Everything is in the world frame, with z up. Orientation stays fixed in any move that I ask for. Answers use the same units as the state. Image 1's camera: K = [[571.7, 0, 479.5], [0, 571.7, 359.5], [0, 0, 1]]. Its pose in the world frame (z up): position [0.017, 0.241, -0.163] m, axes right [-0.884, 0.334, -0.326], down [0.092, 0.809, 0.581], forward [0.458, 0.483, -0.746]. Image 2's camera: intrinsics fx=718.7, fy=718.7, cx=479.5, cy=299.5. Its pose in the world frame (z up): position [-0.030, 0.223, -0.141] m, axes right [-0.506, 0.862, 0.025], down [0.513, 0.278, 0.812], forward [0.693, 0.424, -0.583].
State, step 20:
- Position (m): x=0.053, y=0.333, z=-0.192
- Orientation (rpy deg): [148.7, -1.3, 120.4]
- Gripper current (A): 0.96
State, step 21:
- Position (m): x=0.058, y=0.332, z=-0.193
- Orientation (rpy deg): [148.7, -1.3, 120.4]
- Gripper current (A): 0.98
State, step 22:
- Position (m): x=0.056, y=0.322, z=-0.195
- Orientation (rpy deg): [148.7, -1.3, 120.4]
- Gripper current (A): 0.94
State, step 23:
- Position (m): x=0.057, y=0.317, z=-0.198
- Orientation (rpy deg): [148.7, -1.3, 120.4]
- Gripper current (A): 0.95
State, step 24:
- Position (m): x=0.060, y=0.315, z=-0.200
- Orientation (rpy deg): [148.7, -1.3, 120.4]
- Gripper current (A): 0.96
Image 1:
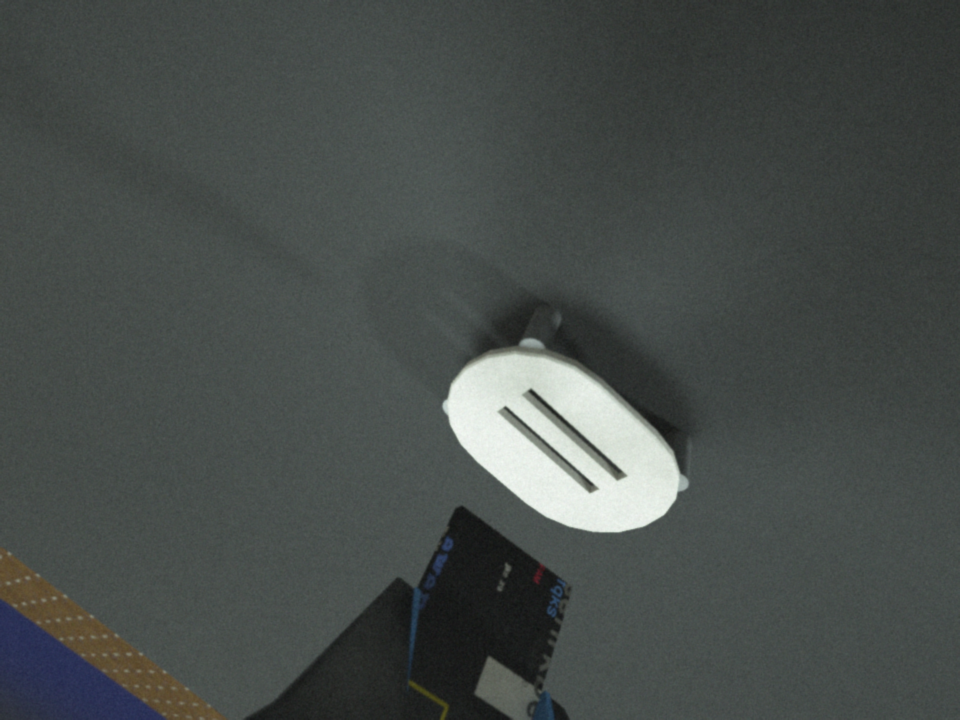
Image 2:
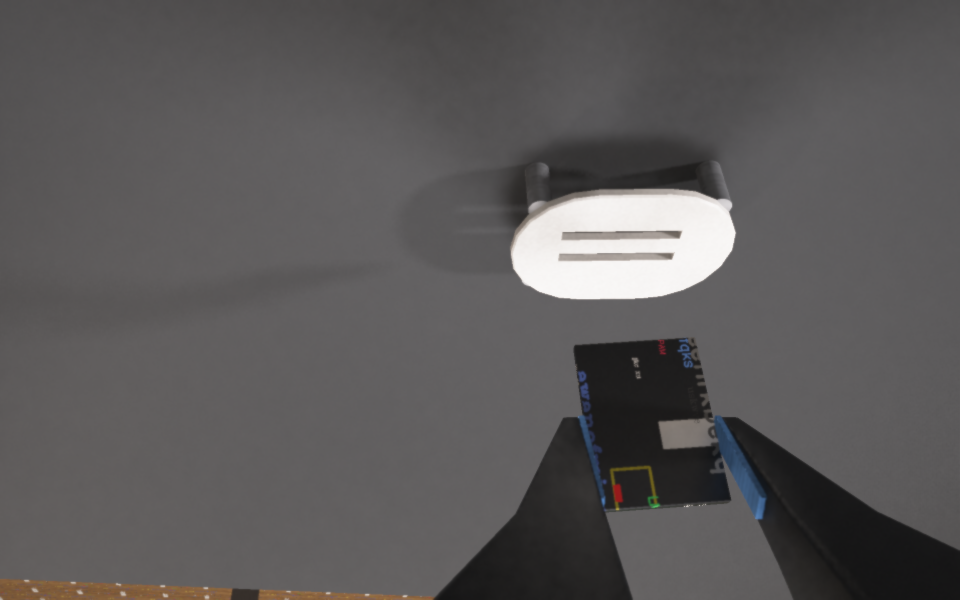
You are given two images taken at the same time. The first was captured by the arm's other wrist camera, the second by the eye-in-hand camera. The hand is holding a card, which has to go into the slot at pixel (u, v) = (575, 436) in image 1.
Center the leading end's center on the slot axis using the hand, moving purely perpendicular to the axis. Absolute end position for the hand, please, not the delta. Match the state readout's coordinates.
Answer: x=0.053, y=0.309, z=-0.200

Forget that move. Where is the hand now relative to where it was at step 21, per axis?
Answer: x=0.002, y=-0.017, z=-0.007

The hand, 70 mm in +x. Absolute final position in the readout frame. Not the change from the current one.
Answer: x=0.130, y=0.315, z=-0.200
